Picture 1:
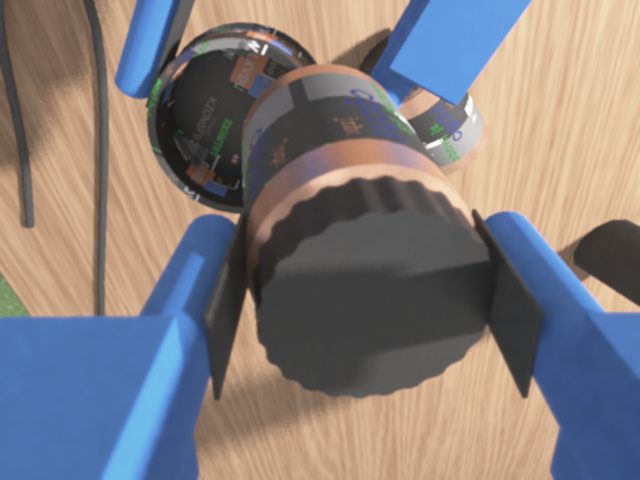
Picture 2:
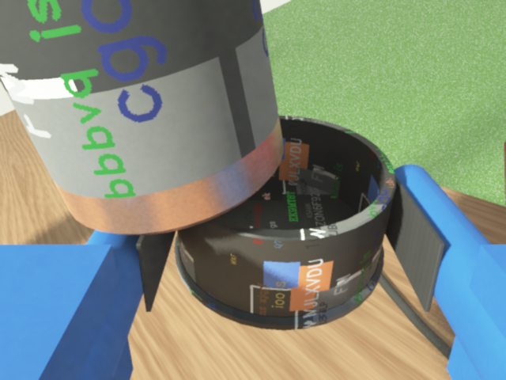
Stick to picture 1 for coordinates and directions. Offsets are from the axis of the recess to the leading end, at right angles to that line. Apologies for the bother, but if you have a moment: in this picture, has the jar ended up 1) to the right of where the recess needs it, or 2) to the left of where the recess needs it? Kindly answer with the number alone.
1
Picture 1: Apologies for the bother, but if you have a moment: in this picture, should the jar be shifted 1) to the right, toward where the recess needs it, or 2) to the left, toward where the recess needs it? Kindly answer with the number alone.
2
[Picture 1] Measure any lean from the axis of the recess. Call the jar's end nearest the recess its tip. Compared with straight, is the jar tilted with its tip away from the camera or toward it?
It's tilted with its tip toward the camera.
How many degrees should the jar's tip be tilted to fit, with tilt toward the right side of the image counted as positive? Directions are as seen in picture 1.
9.8°
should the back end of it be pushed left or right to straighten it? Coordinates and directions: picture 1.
left
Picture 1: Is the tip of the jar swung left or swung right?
It's swung left.
